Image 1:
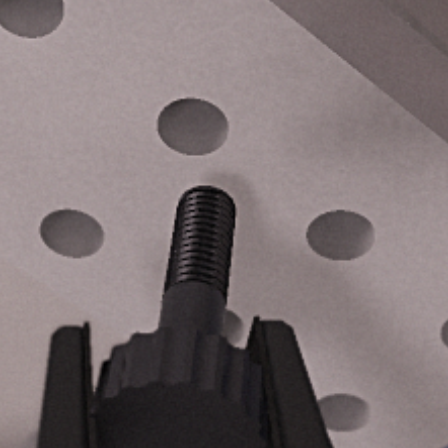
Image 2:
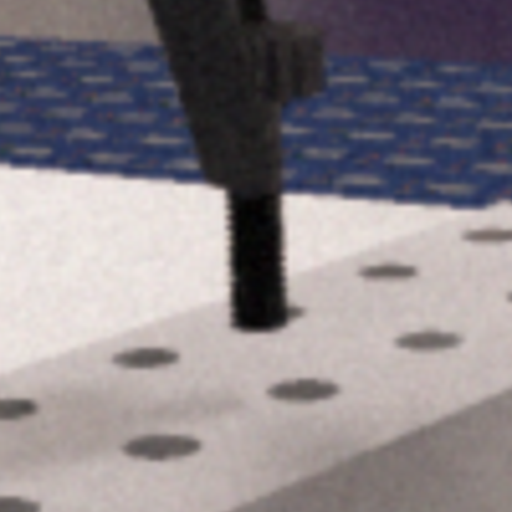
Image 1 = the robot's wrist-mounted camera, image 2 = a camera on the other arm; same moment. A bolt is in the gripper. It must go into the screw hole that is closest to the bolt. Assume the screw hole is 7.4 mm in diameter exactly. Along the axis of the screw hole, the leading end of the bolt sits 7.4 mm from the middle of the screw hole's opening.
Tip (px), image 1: (206, 206)
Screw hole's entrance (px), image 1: (192, 127)
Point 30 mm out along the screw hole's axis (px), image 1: (158, 345)
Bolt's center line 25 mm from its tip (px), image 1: (180, 403)
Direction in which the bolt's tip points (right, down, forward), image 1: [0.12, -0.62, 0.78]
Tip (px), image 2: (259, 325)
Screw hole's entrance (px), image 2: (303, 390)
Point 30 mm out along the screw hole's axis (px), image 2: (293, 90)
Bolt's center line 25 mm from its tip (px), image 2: (249, 71)
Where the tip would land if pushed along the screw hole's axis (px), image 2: (261, 398)
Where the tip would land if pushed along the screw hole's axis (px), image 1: (212, 160)
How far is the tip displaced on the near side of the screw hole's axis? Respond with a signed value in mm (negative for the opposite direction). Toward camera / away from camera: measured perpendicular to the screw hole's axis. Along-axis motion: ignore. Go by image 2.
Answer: 2.2
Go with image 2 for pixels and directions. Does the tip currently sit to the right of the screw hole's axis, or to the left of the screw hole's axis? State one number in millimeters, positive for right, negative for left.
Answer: -4.1
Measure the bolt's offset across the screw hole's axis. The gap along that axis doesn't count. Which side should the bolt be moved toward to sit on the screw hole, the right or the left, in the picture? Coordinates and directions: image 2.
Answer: right
